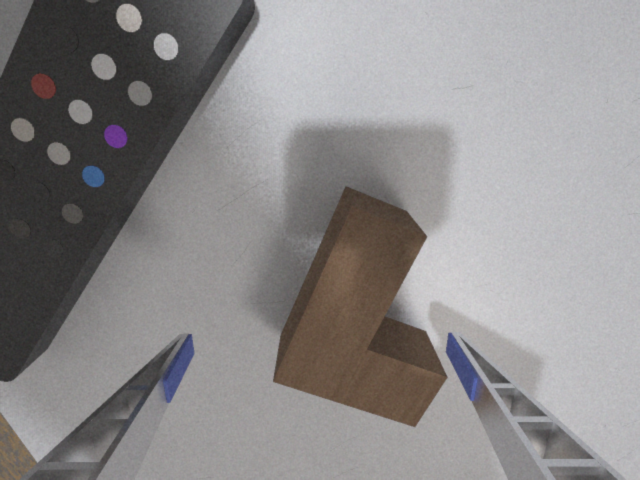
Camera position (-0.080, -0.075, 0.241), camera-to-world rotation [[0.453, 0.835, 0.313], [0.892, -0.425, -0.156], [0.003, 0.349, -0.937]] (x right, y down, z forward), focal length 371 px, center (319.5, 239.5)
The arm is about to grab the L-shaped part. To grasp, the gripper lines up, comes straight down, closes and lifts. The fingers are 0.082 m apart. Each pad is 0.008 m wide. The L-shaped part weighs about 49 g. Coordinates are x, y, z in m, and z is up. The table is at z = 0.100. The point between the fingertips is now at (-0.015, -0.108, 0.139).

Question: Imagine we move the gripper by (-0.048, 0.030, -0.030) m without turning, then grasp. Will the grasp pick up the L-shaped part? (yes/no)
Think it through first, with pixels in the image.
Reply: Open fingertips: (215, 155) and (452, 154)
Their height above the table: 0.010 m
Way in: clear.
Between the pads: nothing. They close 0.009 m to the side of it.
Answer: no
